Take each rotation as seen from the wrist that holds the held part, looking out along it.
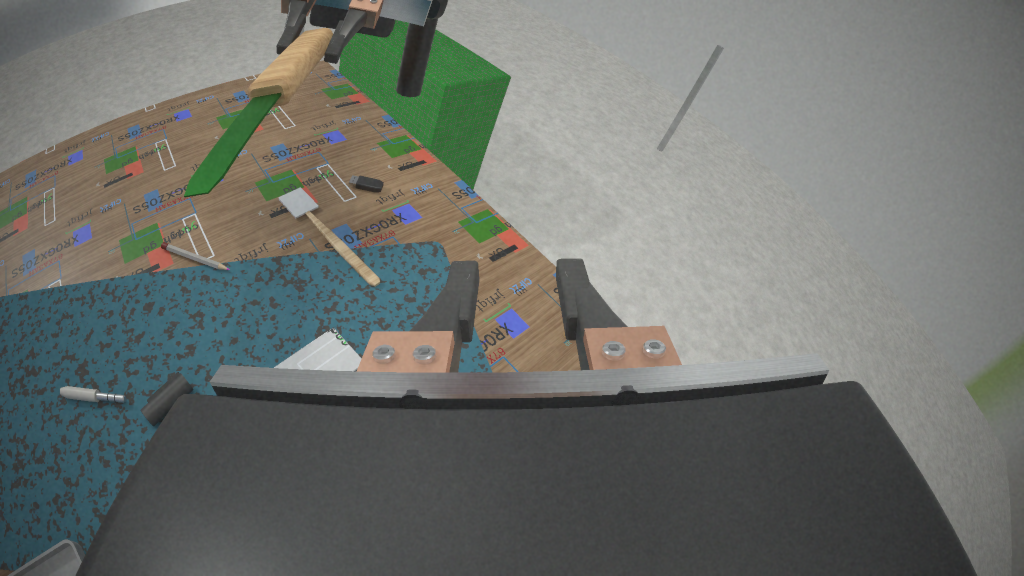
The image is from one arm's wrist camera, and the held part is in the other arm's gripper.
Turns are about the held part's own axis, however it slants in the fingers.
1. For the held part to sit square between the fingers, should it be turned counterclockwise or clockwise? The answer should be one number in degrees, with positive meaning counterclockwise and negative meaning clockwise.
+19

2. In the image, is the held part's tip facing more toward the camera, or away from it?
Toward
